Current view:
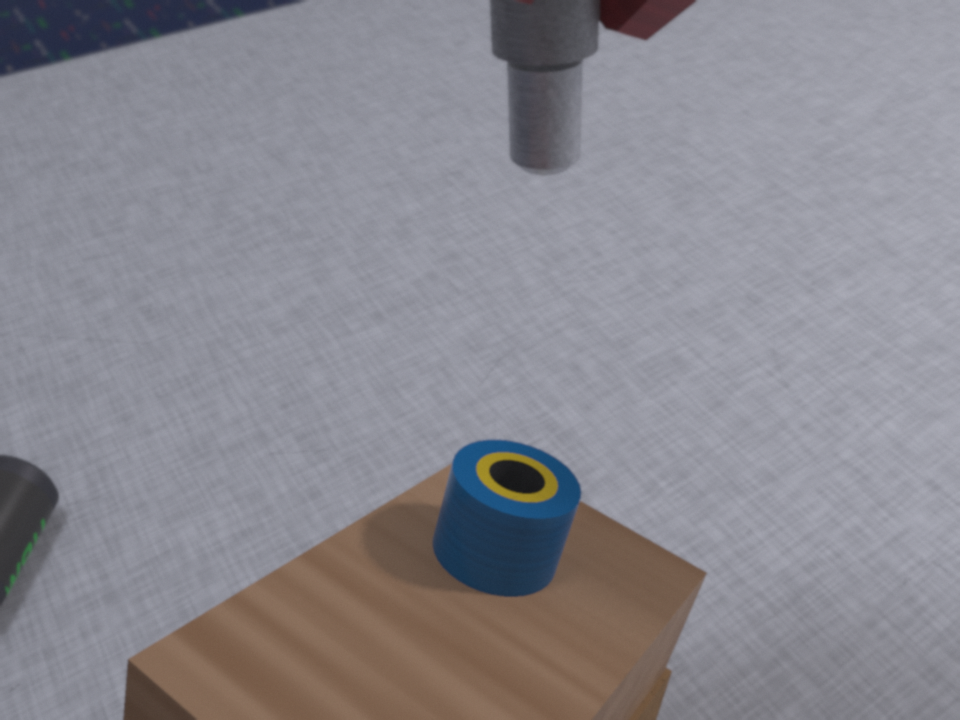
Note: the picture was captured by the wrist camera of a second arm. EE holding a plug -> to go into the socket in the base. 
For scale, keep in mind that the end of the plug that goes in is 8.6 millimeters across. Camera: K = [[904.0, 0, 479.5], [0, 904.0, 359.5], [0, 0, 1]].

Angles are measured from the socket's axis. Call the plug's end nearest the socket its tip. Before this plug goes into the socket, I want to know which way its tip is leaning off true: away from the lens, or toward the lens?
Away from the lens

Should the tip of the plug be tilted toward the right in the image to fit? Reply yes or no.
no

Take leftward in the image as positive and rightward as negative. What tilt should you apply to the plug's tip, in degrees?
13.9°

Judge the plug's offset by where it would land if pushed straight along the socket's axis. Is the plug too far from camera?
No

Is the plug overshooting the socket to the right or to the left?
left
